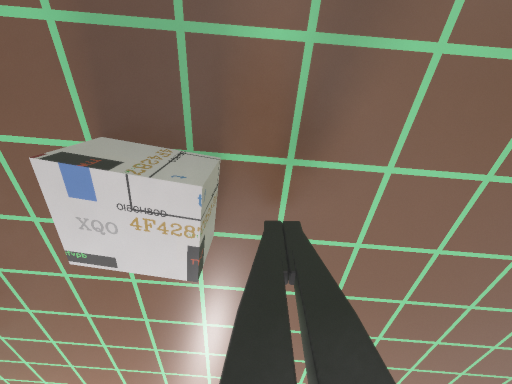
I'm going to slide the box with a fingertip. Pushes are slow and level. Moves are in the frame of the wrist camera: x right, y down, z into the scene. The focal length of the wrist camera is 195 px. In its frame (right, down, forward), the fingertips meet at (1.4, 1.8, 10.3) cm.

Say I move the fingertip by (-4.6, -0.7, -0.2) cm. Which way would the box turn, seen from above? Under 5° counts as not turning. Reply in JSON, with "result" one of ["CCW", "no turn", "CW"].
{"result": "no turn"}
